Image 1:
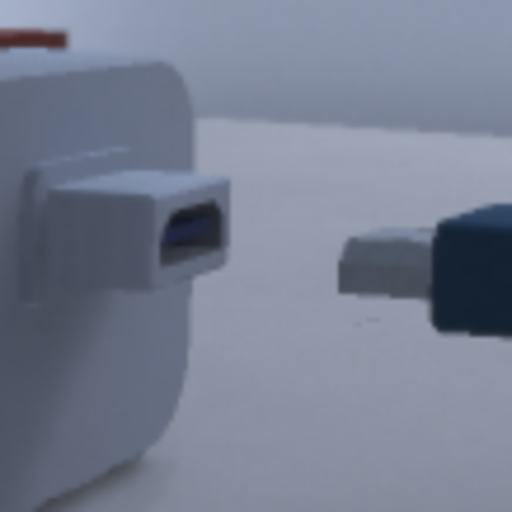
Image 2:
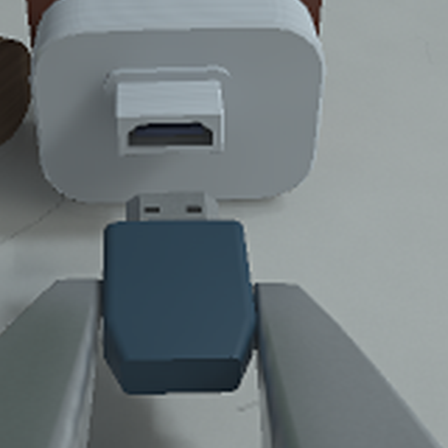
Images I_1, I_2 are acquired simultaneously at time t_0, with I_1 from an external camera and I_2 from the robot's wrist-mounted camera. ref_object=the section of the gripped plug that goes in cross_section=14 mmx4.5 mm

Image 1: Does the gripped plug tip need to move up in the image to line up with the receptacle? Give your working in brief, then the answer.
Tip at [364, 257], receptacle at [193, 232]
Gap along the axis ≈ 16.2 mm
Pushed straight in, it lands at [191, 246]
Its miss has a component of 14.3 px down in the image
Scale that way ≈ 11.39 px/mm
Offset = 14.3 / 11.39 = 1.3 mm
Answer: Yes
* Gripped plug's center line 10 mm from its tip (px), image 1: [473, 265]
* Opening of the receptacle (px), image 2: [169, 134]
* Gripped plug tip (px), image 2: [171, 202]
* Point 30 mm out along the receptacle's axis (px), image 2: [177, 258]
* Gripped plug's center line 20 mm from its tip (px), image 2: [176, 297]
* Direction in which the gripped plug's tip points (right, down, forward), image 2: [-0.04, -0.73, 0.68]
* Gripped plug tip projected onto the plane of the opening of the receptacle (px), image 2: [168, 140]
